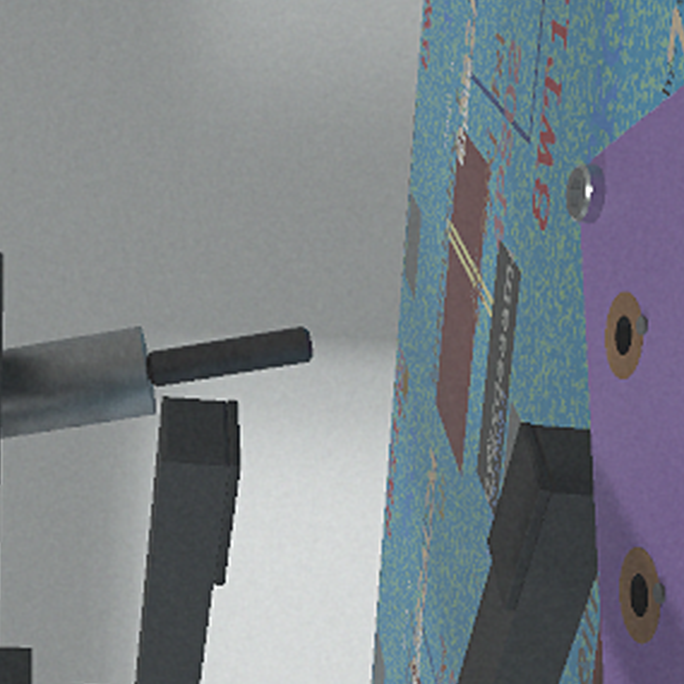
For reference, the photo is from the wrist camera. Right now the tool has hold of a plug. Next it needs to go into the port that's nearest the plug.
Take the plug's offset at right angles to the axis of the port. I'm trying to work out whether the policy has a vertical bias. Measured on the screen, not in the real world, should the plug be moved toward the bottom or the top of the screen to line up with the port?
Top
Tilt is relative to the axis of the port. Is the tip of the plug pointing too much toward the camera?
Yes
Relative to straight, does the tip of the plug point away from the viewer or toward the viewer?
toward
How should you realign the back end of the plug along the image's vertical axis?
Tilt it up
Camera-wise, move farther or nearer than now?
Nearer
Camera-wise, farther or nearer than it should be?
Farther
